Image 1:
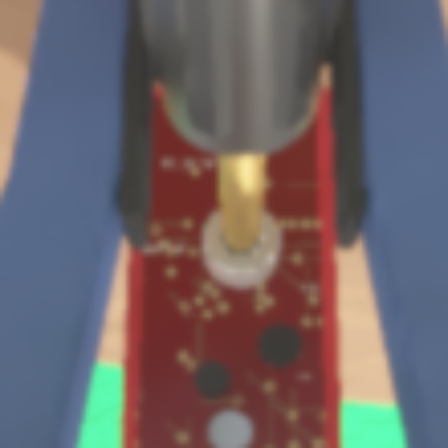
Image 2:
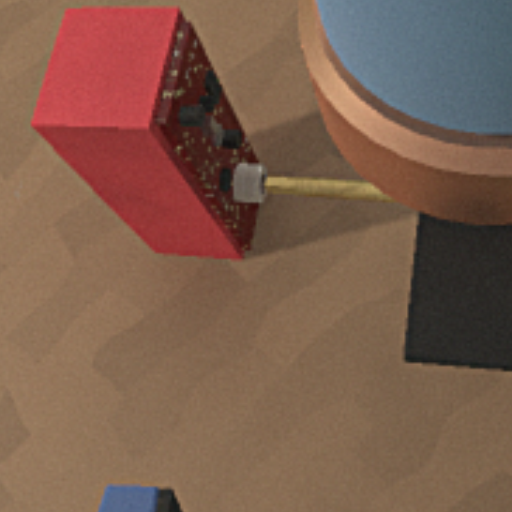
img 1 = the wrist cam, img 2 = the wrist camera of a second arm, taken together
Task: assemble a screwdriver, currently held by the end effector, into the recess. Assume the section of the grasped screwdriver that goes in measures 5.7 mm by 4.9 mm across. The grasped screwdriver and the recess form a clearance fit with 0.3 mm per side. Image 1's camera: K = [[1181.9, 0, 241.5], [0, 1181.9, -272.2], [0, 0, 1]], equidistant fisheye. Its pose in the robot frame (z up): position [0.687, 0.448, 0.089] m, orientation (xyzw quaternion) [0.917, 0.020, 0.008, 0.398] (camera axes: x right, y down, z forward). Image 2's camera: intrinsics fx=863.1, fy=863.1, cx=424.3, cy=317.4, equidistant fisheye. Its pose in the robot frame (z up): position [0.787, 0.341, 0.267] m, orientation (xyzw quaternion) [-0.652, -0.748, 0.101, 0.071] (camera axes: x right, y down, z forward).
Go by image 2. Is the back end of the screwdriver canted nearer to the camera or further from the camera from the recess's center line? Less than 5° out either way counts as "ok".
ok
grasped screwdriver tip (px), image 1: (241, 235)
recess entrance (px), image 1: (241, 237)
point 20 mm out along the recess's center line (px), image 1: (242, 192)
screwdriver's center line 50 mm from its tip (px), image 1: (241, 99)
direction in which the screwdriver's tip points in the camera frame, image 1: [0.00, 0.68, 0.73]
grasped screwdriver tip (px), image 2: (266, 184)
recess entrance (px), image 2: (263, 184)
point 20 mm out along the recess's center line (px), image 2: (328, 188)
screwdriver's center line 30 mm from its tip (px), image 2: (364, 190)
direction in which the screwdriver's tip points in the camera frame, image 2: [-0.99, -0.09, 0.05]
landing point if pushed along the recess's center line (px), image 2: (263, 183)
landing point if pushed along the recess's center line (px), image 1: (241, 237)
